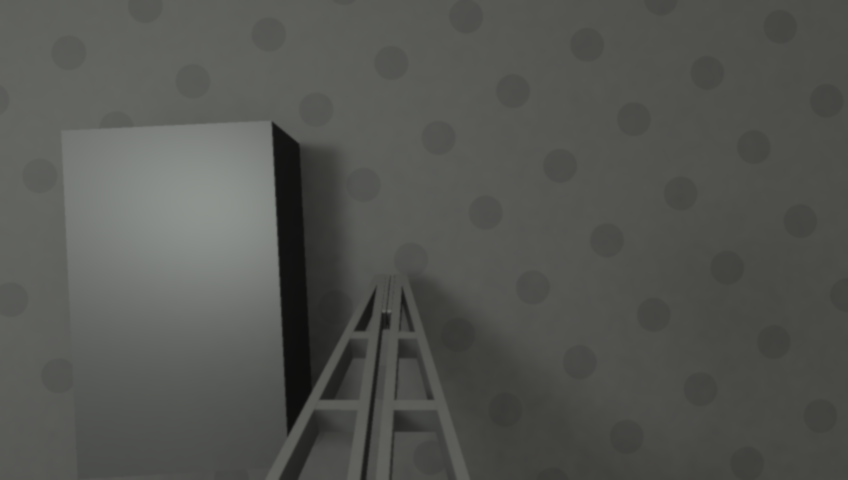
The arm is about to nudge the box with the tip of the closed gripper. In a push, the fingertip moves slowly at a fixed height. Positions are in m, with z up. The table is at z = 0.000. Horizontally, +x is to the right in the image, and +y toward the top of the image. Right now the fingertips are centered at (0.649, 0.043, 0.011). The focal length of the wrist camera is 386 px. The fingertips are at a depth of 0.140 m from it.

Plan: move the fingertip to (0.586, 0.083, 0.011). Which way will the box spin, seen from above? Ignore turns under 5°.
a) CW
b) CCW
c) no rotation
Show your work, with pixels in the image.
The push goes from (391, 283) to (217, 172).
In the image, it goes mostly left.
The center of mass is at (200, 293). Projected to the push's height, it's at (205, 291).
The push's line passes above the center of mass.
Pushing left, above the center of mass, turns it counterclockwise.
Answer: b
